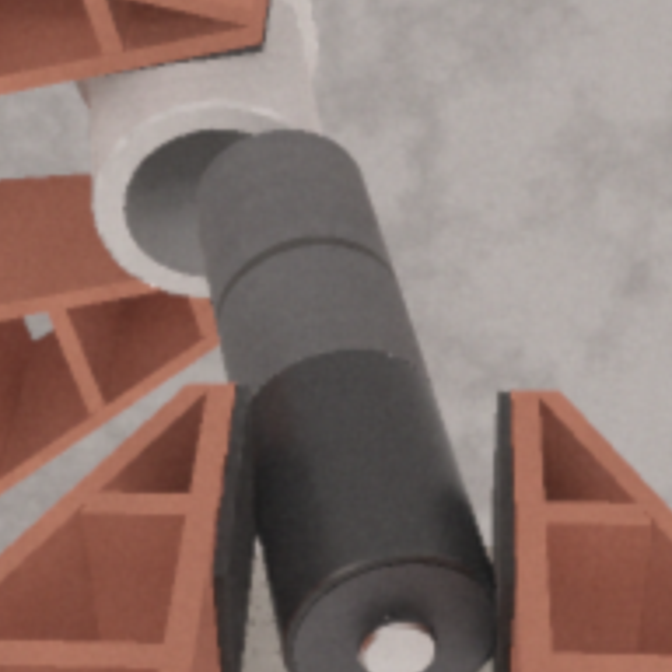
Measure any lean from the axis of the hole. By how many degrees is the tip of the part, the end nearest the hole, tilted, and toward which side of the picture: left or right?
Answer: 3° to the left
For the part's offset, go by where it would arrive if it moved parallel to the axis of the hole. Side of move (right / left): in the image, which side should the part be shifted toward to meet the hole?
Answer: Left
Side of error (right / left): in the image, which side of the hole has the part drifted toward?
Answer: Right
